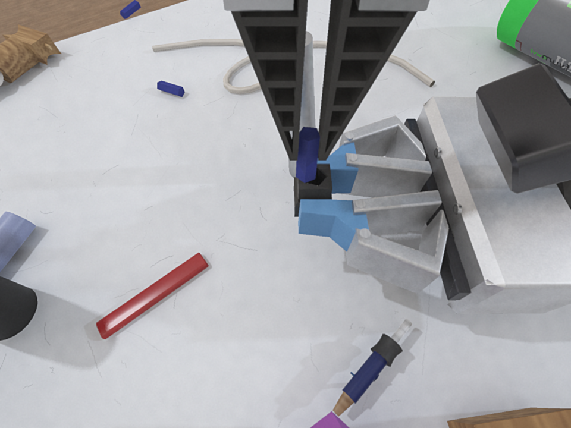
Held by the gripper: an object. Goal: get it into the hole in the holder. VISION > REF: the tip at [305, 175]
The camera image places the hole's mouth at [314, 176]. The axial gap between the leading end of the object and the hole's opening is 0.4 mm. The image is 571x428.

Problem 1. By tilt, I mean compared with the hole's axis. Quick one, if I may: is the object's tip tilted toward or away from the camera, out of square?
Toward
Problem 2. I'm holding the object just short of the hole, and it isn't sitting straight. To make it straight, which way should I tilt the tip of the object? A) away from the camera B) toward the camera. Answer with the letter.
A
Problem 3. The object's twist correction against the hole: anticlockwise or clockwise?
The twist correction is anticlockwise.
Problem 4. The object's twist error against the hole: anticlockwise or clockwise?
The twist error is clockwise.
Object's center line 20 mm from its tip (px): [308, 142]
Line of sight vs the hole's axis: 39 deg
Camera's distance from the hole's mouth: 15.2 cm
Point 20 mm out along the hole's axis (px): [318, 146]
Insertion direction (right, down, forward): [0.00, 0.52, 0.85]
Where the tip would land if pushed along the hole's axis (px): [305, 175]
